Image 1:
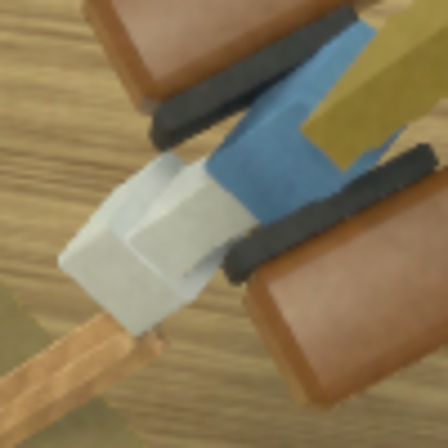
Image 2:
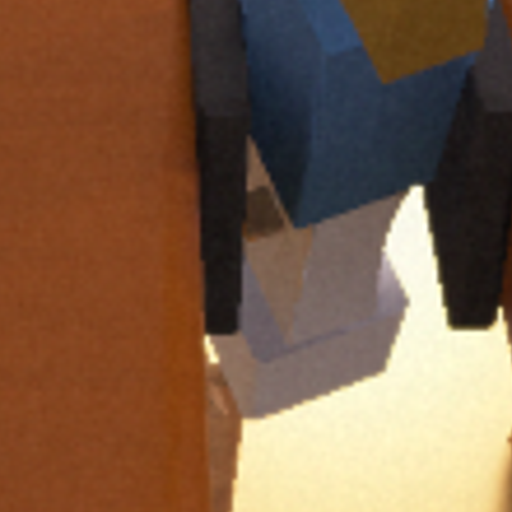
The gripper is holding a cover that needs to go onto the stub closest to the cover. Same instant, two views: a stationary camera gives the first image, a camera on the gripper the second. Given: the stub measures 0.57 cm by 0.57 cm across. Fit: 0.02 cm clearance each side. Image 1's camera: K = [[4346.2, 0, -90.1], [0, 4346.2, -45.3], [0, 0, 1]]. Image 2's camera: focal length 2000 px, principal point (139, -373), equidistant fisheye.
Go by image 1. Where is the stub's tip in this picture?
(147, 323)
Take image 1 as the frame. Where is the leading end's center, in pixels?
(126, 262)
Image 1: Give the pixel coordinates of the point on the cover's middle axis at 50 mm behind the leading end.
(393, 74)
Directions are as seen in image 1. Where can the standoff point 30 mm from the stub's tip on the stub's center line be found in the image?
(297, 228)
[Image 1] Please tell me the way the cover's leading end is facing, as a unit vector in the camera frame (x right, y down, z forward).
[-0.36, 0.35, 0.87]
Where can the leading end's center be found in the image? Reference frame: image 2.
(288, 333)
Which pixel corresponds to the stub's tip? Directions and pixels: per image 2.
(202, 375)
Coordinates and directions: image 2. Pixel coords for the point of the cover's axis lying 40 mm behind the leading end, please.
(354, 8)
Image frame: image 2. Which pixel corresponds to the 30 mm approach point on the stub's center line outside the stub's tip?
(217, 163)
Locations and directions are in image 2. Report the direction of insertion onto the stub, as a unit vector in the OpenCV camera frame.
[0.00, 0.68, 0.73]
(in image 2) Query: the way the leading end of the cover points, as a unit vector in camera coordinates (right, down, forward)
[-0.01, 0.67, 0.74]
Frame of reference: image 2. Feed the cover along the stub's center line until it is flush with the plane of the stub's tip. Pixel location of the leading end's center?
(284, 357)
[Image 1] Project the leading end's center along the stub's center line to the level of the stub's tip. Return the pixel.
(107, 275)
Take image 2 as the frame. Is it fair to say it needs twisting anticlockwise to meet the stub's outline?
No
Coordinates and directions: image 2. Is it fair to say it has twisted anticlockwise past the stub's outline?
Yes
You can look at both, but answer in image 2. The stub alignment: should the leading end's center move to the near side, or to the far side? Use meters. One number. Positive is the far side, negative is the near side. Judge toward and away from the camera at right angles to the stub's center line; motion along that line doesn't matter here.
-0.002
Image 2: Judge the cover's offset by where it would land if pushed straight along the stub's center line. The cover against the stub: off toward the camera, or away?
away
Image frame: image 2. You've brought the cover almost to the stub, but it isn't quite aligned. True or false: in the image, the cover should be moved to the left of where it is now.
True
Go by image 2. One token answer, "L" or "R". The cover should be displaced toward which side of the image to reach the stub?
L
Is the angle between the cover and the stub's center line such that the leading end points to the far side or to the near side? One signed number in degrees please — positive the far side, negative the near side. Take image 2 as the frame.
1
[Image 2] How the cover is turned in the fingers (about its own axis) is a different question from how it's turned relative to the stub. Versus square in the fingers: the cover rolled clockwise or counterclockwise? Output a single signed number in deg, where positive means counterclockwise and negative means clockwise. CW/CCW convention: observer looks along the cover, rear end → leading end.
21
